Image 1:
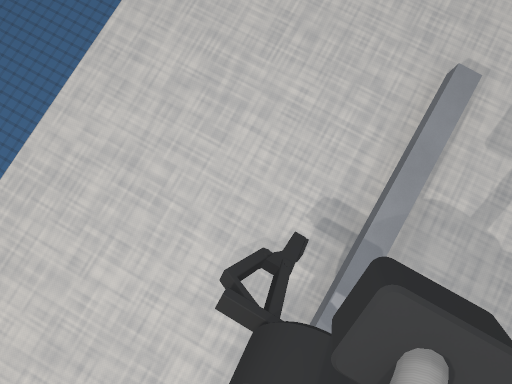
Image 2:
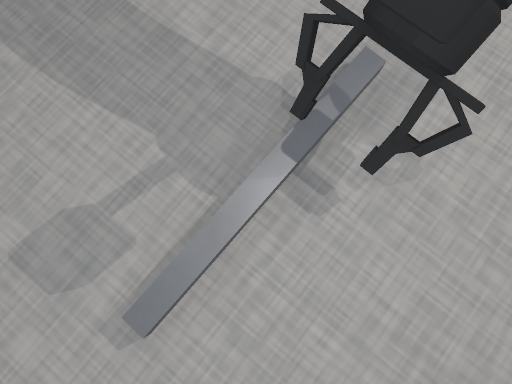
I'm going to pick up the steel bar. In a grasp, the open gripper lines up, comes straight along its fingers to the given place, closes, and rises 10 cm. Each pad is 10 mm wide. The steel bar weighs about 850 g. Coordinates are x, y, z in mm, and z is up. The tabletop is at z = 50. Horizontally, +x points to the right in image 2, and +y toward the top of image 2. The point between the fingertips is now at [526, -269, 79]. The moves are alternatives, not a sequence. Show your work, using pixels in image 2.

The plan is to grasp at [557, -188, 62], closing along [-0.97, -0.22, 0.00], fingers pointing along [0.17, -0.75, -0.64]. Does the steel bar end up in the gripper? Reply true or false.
Open fingertips: [329, 63] and [390, 50]
Their height above the table: 12 mm
Way in: clear.
The fingers overlap it by 8 mm from their tips.
They meet a corner or a slope.
That's too steep for friction to hold.
Answer: false

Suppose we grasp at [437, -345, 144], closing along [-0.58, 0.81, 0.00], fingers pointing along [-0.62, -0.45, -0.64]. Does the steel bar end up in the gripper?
Open fingertips: [163, 195] and [220, 279]
Their height above the table: 94 mm
Way in: clear.
Between the pads: nothing. They close 94 mm to the side of it.
Answer: No
